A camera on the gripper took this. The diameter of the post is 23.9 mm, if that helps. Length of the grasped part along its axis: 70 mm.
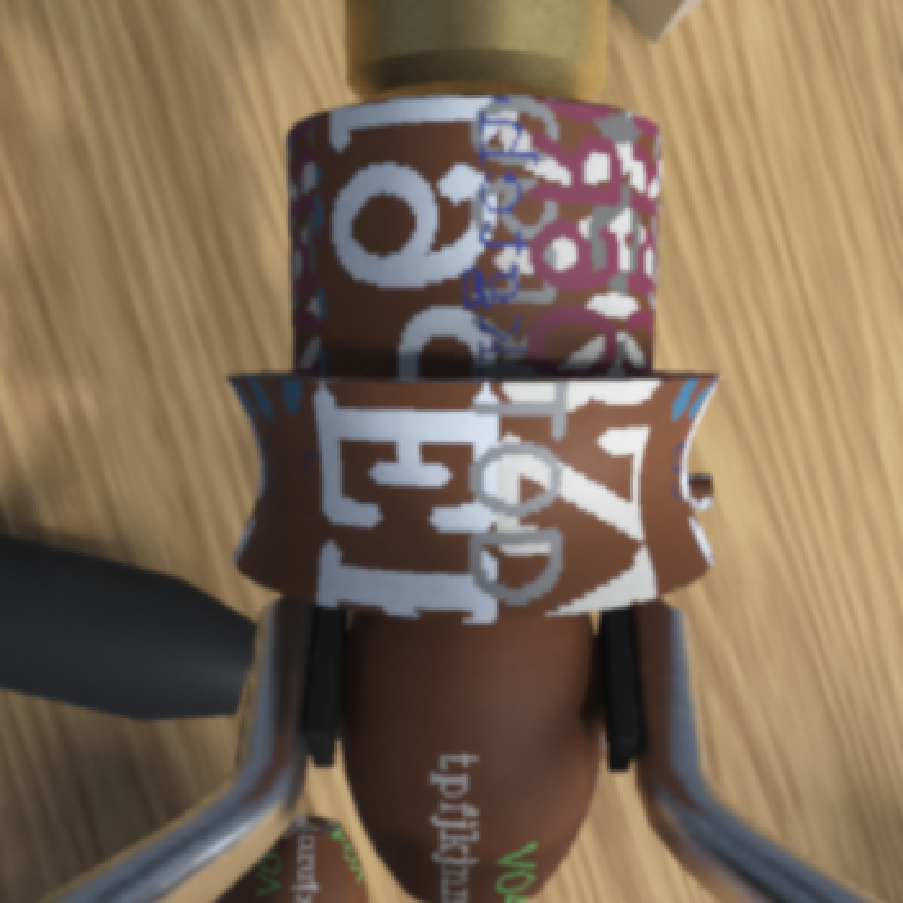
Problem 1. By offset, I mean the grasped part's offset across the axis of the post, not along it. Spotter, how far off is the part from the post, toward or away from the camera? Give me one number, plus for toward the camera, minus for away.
+5 mm
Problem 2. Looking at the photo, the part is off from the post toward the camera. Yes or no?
Yes
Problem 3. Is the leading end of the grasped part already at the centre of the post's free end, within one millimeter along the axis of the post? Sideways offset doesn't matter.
No
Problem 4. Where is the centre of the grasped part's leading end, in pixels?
(473, 138)
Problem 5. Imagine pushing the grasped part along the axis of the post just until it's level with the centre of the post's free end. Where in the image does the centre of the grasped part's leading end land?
(473, 94)
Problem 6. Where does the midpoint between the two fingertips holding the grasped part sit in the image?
(472, 605)
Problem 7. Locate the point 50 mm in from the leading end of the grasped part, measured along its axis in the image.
(471, 679)
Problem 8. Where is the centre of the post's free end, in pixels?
(474, 108)
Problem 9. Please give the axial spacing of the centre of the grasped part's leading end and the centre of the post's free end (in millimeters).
4 mm
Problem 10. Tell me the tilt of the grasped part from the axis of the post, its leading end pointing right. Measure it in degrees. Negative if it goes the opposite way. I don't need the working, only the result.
-1
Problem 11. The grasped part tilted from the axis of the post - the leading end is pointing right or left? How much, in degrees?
Left, 1°
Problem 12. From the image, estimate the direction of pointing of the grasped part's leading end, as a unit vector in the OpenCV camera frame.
[0.00, -0.98, -0.19]
